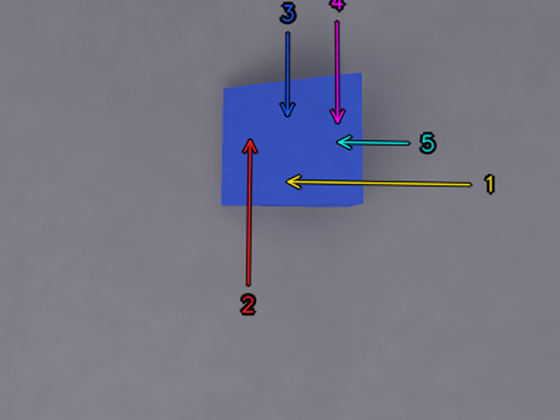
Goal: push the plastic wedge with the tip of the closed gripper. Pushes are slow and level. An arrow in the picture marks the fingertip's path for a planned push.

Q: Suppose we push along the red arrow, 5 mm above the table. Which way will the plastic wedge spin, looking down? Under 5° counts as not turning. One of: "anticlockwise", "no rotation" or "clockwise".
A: clockwise
